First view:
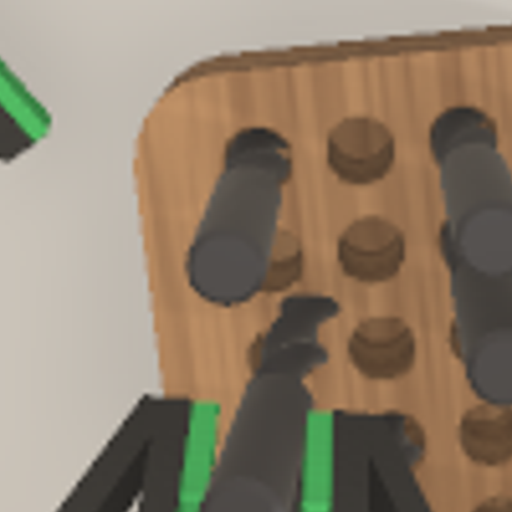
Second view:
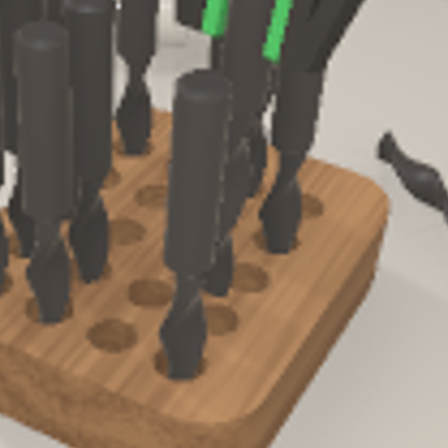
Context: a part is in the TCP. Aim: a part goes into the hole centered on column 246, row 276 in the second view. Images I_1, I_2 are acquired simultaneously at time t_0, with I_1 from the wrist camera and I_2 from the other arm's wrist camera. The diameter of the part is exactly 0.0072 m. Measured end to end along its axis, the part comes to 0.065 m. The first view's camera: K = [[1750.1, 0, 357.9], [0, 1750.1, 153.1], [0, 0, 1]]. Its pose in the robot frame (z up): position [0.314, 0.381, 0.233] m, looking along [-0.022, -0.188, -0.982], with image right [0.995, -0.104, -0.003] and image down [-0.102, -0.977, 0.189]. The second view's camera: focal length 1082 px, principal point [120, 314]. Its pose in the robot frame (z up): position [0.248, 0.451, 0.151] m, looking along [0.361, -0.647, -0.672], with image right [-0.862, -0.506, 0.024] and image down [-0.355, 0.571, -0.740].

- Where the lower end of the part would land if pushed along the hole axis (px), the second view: [208, 287]
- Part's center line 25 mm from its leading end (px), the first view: [289, 372]
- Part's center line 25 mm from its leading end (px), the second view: [229, 163]
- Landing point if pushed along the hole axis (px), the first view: [310, 306]
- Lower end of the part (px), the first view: [310, 307]
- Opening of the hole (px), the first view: [281, 359]
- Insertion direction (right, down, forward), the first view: [0.00, -0.19, 0.98]
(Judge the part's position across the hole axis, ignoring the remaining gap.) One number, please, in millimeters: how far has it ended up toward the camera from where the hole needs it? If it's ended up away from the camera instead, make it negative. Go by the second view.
+4.1 mm
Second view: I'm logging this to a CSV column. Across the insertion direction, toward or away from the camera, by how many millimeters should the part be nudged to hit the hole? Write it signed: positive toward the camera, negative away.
-4.1
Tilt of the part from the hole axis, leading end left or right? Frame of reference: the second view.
Left
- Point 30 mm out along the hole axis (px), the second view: [267, 122]
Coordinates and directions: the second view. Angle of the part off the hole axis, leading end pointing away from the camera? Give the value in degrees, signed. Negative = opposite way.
2
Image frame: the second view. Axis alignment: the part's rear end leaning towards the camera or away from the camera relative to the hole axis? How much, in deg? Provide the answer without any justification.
2° towards
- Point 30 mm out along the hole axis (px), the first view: [267, 449]
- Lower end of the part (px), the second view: [208, 286]
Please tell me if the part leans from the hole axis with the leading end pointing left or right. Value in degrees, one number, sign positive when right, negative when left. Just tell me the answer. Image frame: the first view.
3
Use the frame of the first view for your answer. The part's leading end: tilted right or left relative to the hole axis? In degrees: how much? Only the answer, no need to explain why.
3° right
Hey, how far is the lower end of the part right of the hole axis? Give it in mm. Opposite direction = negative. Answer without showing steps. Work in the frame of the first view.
2.6
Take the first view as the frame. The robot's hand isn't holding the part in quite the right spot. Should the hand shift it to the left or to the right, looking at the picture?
It should shift it to the left.
